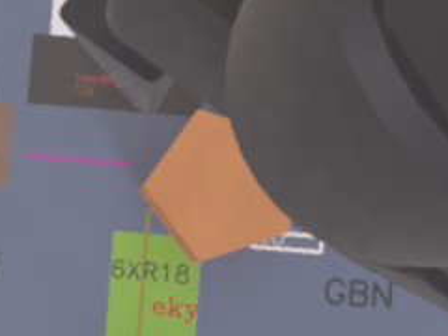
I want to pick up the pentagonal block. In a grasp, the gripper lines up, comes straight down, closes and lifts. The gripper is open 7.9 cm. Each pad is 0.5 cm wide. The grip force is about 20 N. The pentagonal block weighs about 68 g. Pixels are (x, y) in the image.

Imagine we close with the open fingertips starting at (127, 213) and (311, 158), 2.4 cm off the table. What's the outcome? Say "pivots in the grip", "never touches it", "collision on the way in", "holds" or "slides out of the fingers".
holds
